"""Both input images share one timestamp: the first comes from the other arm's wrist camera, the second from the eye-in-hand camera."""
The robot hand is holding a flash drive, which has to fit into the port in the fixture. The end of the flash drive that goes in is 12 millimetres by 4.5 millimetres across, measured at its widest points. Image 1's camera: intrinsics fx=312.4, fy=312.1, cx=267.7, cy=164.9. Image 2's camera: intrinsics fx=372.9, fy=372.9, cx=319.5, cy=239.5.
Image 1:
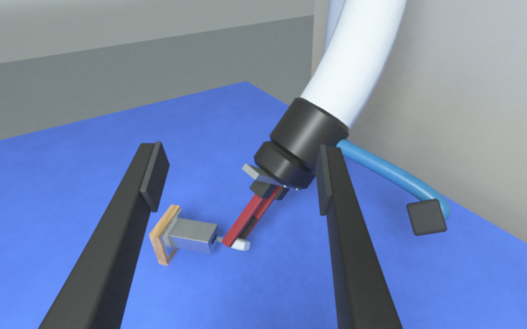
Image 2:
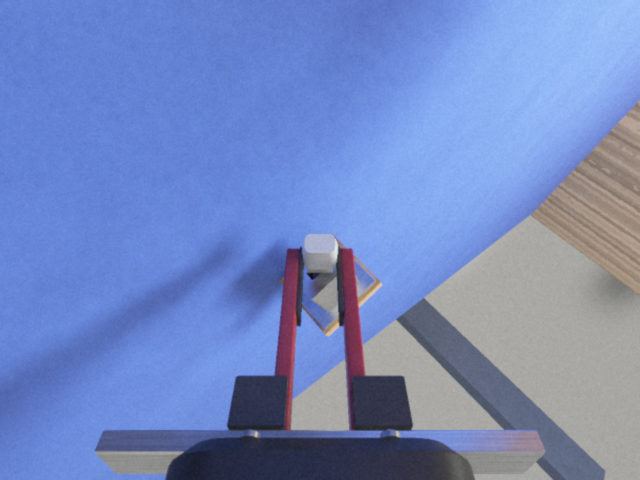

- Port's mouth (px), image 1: [214, 239]
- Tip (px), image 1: [220, 238]
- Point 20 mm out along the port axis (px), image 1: [232, 242]
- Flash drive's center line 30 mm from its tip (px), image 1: [245, 245]
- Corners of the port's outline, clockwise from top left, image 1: [216, 233], [216, 236], [212, 245], [211, 241]
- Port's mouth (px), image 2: [318, 268]
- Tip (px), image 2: [319, 268]
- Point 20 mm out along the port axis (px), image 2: [308, 257]
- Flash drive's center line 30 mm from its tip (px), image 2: [319, 244]
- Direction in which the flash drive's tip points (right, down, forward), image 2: [0.00, 0.38, 0.92]
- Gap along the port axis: 7.5 mm
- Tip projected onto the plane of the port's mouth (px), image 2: [323, 271]
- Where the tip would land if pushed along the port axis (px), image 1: [213, 237]

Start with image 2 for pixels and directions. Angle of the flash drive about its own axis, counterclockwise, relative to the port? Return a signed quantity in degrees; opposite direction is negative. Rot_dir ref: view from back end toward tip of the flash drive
-41.3

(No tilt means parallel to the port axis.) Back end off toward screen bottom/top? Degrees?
Toward screen top, 3.2°

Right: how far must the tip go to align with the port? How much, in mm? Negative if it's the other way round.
-2.4

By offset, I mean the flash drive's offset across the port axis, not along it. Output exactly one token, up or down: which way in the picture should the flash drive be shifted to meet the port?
up

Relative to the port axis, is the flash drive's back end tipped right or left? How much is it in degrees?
Right, 12.1°

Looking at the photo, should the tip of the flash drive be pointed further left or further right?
It should be pointed further right.

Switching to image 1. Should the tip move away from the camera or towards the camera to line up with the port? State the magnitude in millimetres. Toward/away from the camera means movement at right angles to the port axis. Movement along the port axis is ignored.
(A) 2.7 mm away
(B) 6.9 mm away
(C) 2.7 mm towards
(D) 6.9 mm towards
A

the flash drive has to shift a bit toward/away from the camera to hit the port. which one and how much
away, 2.7 mm
